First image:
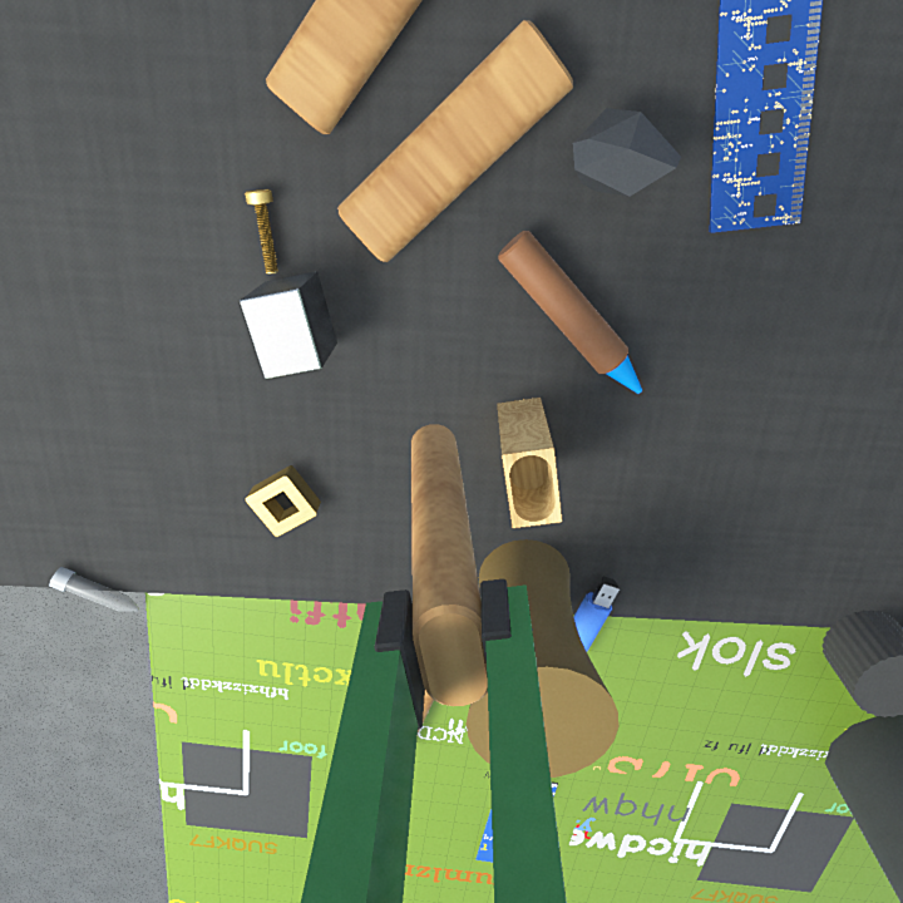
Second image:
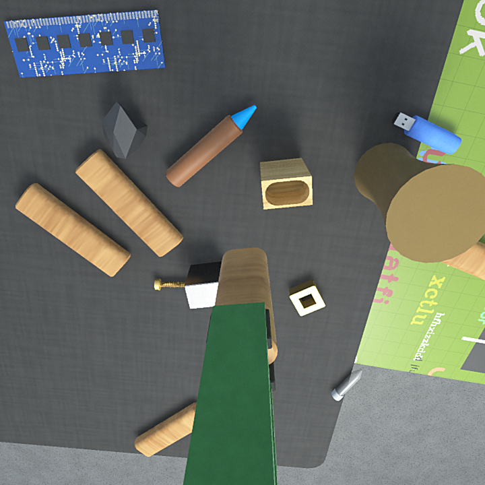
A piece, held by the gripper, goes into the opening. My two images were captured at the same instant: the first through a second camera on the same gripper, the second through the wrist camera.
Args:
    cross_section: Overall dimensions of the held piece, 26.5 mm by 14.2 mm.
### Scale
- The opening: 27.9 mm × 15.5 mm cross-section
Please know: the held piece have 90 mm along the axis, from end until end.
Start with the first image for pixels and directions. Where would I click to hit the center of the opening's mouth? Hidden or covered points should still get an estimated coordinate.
x=532, y=489

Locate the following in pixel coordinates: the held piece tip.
x=436, y=460

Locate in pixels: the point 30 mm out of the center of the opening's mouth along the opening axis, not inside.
x=540, y=533

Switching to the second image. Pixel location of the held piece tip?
x=244, y=258

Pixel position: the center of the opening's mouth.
x=287, y=193

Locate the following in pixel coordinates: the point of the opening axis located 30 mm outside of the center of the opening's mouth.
x=291, y=209

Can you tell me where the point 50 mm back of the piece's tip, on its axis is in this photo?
x=243, y=300

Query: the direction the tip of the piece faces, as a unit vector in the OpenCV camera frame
[0.02, -0.35, 0.93]

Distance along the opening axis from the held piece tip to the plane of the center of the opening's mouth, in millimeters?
26.8 mm

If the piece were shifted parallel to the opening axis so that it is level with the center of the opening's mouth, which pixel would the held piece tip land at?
x=245, y=239

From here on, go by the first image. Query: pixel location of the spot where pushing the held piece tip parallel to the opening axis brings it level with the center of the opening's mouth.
x=440, y=427

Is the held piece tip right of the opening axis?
no

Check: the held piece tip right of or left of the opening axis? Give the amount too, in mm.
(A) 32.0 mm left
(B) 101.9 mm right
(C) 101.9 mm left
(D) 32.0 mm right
A

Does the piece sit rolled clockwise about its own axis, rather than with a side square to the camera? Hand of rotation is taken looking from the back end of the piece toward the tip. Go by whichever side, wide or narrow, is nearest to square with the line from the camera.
no

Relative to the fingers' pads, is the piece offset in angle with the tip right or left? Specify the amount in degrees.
left, 5 degrees

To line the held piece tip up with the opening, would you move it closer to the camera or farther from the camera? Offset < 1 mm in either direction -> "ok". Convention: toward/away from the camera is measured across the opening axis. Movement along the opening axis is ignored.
farther

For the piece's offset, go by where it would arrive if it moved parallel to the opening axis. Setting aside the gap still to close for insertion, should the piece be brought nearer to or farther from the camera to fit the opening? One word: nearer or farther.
farther

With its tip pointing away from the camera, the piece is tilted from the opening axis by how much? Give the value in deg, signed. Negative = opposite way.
-1

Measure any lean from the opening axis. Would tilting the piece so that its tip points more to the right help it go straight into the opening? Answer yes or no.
yes

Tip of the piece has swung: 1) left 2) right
1

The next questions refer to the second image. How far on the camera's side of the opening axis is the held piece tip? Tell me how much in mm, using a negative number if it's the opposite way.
-29.4

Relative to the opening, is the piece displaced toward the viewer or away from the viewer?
Away from the viewer
